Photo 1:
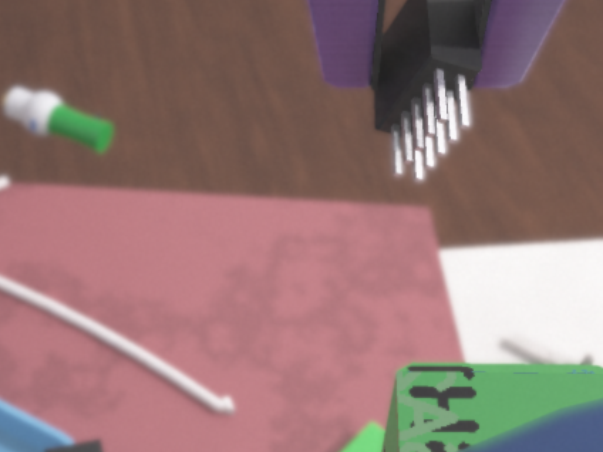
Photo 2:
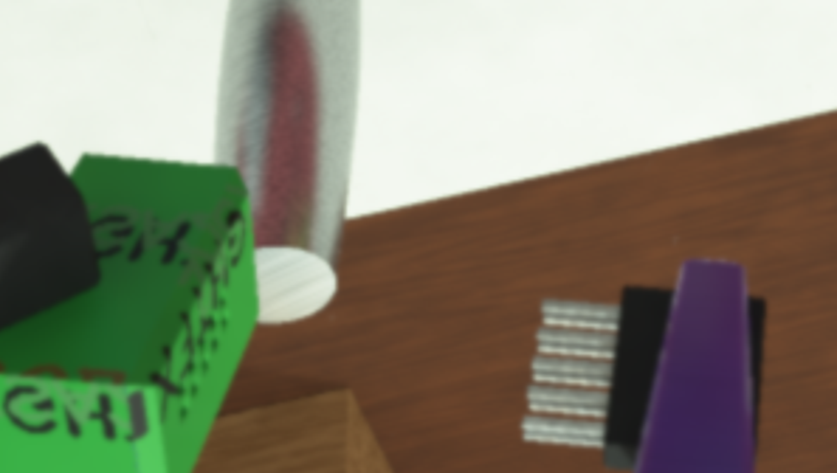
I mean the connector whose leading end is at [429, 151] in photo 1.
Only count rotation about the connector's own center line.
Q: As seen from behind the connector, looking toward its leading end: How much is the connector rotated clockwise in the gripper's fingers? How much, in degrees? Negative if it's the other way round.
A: -22
